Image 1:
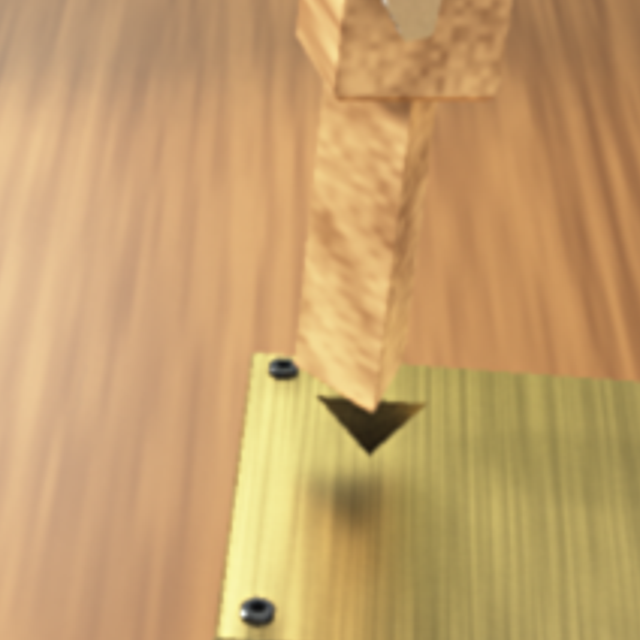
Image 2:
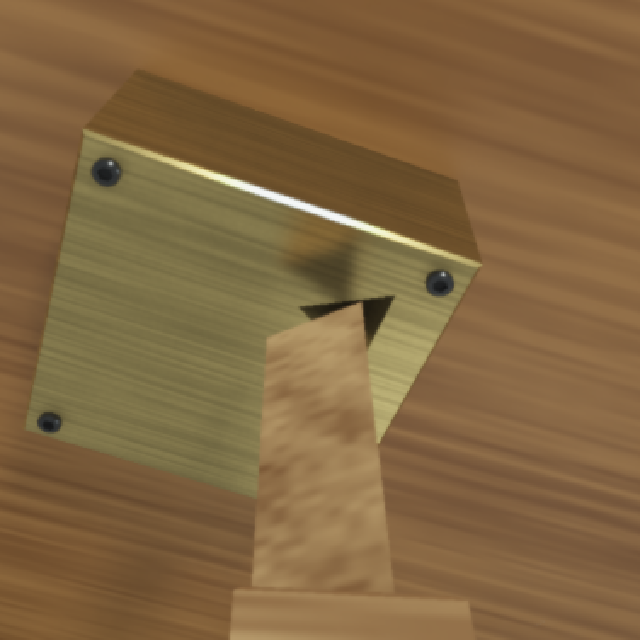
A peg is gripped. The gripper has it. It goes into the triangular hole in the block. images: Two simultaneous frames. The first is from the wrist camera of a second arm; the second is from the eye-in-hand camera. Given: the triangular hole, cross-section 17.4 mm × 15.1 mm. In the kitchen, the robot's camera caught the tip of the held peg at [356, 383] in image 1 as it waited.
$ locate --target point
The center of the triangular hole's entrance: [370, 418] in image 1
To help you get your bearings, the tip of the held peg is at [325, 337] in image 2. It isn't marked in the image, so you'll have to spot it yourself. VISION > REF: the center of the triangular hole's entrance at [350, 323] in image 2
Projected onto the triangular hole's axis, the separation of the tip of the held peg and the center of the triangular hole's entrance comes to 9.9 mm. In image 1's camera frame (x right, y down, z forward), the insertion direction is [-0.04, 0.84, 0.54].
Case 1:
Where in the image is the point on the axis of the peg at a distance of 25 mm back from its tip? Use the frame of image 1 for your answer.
[374, 231]
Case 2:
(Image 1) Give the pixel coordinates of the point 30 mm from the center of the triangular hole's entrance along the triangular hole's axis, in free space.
[385, 249]
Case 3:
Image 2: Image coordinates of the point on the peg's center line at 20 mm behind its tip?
[330, 431]
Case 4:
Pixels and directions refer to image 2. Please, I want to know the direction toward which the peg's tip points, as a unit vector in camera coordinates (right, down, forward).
[0.02, -0.54, 0.84]
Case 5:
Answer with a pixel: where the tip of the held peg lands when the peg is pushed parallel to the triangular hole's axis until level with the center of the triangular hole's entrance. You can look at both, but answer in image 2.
[327, 303]
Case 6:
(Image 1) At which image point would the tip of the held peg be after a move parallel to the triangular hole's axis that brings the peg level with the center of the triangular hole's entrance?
[351, 437]
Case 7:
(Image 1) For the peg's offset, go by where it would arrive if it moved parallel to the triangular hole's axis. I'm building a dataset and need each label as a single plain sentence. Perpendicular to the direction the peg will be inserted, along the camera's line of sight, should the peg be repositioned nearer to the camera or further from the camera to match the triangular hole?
It should be repositioned further from the camera.
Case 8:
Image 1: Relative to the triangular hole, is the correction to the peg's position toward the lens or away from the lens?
Away from the lens
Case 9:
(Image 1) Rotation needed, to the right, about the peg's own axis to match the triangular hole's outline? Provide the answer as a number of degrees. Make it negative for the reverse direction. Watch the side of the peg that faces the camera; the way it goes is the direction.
-15.2
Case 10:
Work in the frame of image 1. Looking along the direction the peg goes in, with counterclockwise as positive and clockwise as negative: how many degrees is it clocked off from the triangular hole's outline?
15.2°
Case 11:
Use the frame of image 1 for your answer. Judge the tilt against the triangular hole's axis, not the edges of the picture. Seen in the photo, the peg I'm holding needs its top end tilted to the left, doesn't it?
Yes
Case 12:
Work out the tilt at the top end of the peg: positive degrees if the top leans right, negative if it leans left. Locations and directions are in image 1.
+1.9°
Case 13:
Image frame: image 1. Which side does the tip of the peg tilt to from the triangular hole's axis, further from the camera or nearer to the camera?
nearer
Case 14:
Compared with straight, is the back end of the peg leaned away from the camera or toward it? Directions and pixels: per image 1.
Away from the camera
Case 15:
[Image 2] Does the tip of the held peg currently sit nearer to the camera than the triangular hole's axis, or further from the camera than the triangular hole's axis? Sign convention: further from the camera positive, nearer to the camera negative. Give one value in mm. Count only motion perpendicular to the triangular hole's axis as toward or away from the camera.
-4
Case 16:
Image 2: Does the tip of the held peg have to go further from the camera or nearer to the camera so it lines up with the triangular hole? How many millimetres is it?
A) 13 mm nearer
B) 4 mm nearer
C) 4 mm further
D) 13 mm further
C
